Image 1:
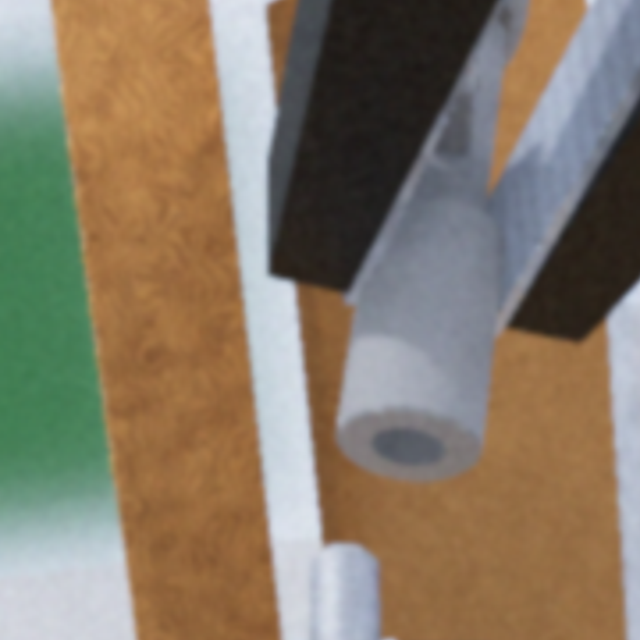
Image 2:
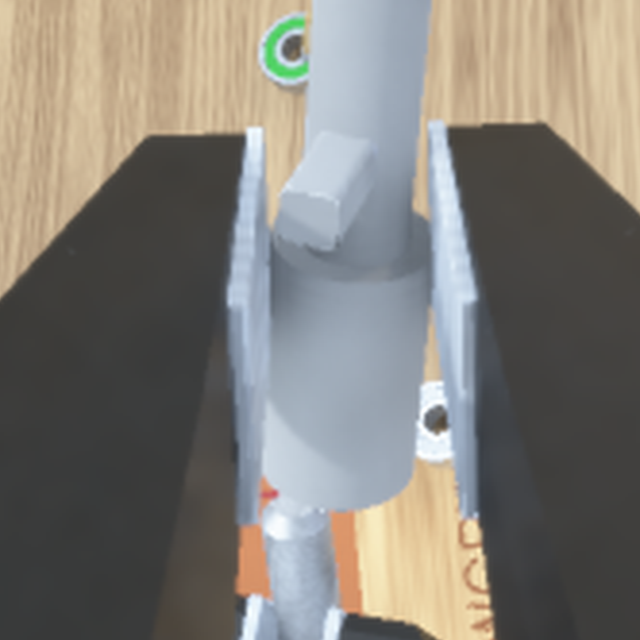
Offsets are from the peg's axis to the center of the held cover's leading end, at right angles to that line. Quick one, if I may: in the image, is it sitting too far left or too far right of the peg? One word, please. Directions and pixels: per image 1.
right
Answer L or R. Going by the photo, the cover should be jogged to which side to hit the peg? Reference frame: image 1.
L
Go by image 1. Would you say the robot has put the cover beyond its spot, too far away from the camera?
No
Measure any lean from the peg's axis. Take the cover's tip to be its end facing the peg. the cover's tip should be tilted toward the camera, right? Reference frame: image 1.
no
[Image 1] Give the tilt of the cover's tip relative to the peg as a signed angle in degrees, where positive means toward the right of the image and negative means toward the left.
-8°
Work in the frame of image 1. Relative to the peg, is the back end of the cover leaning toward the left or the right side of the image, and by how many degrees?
Toward the right side, 8 degrees
